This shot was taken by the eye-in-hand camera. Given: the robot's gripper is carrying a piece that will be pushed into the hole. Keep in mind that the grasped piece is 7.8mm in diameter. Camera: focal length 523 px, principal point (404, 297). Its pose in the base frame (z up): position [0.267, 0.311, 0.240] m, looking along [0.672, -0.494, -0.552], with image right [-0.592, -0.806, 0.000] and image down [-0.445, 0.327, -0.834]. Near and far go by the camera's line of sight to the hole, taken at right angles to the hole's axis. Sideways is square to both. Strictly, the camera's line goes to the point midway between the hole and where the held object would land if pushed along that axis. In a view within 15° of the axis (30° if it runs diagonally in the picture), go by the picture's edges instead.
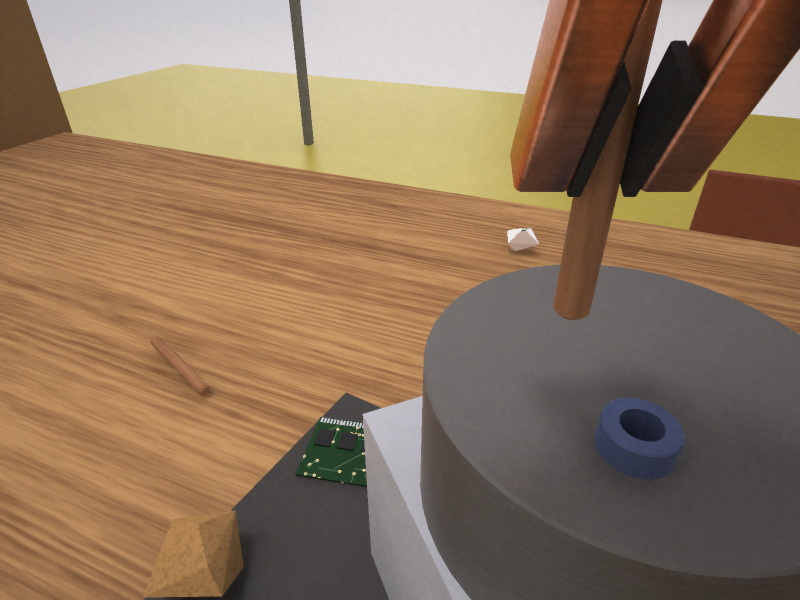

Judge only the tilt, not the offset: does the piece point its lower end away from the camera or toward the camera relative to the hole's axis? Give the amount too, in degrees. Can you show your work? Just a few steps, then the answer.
If it were straight, the piece would be seen about 57° from end-on
It's seen about 56° from end-on
Its upper end leans 57 - 56 = 1° toward the camera, so its lower end points away from the camera
Answer: away, 1 degree
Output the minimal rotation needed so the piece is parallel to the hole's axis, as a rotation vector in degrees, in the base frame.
[0, 0, 0]
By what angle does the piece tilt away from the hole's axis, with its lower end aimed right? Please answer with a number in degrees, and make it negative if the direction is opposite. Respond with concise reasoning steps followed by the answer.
Lower end at (570, 313)
30 mm back along its center line: (597, 182)
If it were straight, that would be at (598, 182)
The difference has a component of 0.7 px left
At about 5.58 px/mm, that's 0.7 / 5.58 = 0.1 mm
Its upper end leans asin(0.1 / 30) = 0° that way
Answer: 0
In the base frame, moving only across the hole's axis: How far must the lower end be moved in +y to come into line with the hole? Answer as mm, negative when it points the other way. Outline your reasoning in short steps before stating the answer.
Move right ≈ 20.3 mm, along [-0.89, -0.45, 0.00]
Move away from the camera ≈ -3.3 mm, along [0.45, -0.89, 0.00]
y: 20.3 × -0.45 + -3.3 × -0.89 = -6.2 mm
Answer: -6.2
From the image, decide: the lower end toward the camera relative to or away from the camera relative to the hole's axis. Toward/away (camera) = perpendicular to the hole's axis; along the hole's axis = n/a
away
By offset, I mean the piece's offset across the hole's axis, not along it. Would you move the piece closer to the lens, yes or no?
Yes
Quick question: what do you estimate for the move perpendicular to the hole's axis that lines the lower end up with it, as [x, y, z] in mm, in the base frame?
[-19.6, -6.1, 0.0]
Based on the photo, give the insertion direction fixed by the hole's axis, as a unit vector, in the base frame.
[0.00, 0.00, -1.00]
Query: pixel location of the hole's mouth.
(642, 424)
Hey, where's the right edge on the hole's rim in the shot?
(665, 432)
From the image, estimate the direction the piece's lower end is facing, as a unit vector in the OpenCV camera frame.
[0.01, 0.83, 0.55]
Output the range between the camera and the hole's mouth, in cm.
13.1 cm
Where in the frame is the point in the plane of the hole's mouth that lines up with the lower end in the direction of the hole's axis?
(554, 386)
